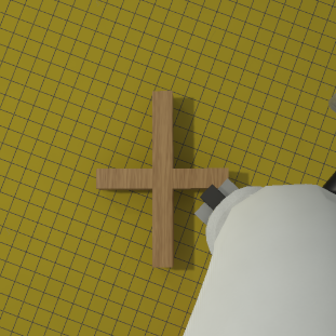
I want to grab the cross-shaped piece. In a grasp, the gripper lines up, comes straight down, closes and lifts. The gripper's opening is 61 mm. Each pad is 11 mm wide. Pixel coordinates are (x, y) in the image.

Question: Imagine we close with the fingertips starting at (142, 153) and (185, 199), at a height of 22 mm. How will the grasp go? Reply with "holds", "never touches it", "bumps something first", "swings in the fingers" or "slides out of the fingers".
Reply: holds
